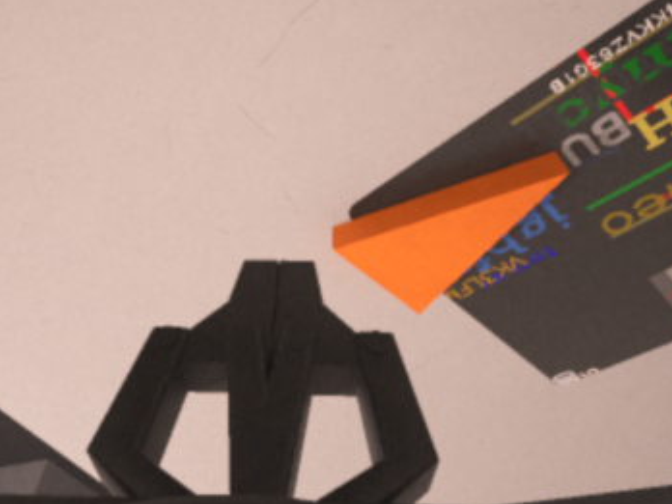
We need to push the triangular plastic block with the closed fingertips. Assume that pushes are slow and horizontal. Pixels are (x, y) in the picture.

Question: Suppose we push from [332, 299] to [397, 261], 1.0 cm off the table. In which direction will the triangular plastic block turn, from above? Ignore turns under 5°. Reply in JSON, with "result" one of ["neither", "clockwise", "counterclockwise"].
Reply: {"result": "neither"}

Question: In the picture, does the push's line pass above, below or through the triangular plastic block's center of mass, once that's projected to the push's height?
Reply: Through it

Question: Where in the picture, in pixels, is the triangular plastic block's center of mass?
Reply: [431, 239]
